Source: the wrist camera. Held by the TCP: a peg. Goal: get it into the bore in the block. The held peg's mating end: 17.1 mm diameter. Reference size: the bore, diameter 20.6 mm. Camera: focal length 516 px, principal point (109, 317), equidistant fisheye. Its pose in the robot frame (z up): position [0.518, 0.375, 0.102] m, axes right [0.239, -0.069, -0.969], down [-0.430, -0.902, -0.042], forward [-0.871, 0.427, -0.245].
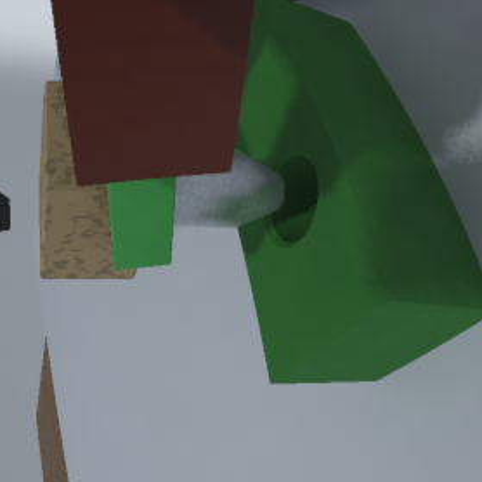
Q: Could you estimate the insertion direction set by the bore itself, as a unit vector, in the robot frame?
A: [0.00, 0.00, -1.00]

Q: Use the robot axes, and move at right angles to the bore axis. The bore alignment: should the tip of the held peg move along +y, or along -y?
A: +y

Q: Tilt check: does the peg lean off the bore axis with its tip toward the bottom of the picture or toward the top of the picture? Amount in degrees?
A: 4° up

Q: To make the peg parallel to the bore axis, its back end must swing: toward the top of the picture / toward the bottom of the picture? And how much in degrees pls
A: 4° up

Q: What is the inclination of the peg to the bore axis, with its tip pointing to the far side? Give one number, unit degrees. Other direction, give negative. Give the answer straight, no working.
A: -4

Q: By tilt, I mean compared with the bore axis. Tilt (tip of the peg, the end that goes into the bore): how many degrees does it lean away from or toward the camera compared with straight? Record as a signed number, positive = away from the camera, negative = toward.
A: -4°

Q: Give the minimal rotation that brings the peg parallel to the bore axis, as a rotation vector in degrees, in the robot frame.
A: [0, 6, 0]

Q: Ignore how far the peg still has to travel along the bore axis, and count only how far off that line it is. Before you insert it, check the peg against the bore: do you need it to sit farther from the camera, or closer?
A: Farther

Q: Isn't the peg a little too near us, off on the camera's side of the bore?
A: Yes

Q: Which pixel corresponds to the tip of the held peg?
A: (275, 192)

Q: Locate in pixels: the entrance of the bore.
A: (288, 197)

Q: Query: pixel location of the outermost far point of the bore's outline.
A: (266, 193)

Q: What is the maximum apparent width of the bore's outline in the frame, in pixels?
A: 88

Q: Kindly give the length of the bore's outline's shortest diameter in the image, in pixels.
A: 47

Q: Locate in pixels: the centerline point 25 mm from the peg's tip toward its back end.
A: (168, 185)

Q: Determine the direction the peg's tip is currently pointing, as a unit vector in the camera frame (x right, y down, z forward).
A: [0.99, -0.01, 0.16]

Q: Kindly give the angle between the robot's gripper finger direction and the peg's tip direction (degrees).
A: 79

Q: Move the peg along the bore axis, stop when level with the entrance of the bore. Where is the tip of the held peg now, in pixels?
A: (294, 195)

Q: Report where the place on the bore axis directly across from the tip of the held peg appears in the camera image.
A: (269, 194)
